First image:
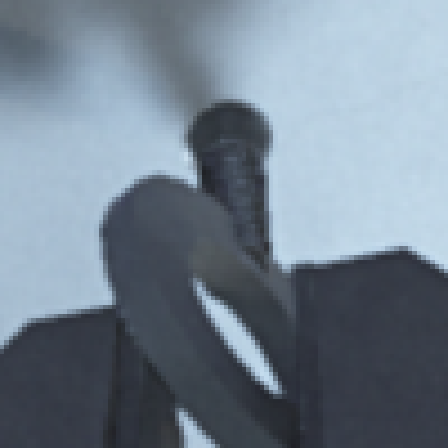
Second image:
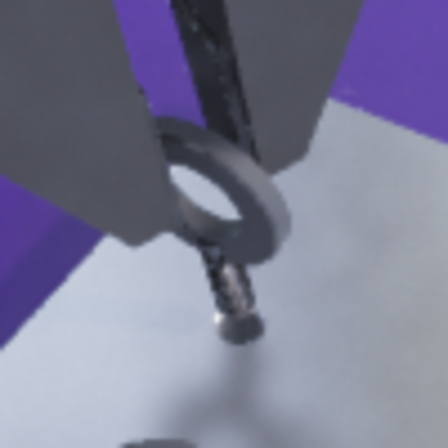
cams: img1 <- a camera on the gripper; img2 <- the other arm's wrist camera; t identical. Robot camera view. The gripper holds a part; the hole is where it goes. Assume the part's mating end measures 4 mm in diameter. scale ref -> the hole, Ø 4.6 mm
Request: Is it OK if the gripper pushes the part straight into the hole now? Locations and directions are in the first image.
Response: Not yet. Swing the part's back end 8.1° right, pivoting on its leading end. Then guide it straight in.
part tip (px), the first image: (232, 168)
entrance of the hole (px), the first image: (227, 141)
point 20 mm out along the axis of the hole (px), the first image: (289, 314)
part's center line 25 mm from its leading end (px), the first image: (239, 424)
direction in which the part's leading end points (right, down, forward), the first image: [-0.01, -0.45, 0.89]
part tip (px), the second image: (236, 305)
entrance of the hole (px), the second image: (240, 324)
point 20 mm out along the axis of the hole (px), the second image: (228, 185)
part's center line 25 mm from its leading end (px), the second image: (186, 140)
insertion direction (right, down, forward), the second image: [0.18, 0.73, 0.66]
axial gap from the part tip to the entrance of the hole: 3 mm
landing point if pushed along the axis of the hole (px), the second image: (238, 326)
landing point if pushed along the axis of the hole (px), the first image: (223, 144)
